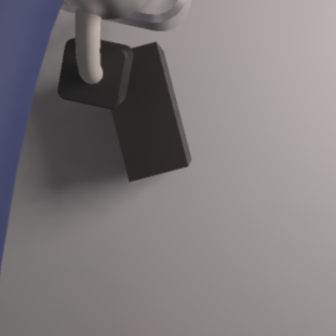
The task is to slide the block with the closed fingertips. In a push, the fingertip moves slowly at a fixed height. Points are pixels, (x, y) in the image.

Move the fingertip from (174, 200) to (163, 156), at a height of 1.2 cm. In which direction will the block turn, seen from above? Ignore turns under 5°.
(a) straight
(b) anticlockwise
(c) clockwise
a
